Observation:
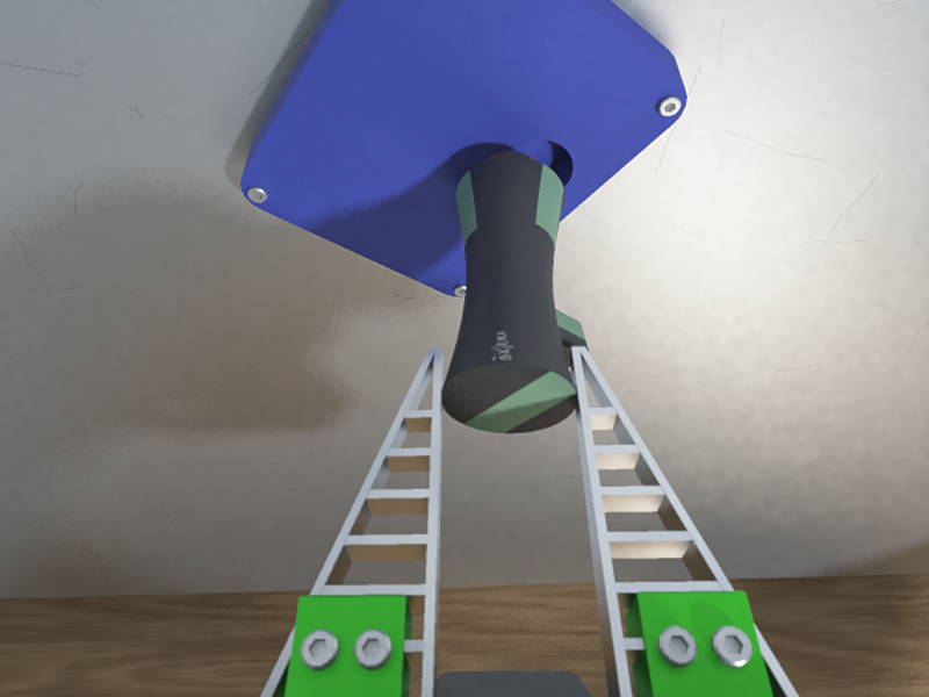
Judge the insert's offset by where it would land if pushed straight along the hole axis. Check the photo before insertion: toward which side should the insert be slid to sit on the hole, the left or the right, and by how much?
The right, 6.7 mm
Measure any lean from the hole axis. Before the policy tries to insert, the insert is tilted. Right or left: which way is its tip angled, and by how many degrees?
Right, 3 degrees
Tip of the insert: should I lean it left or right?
Left.
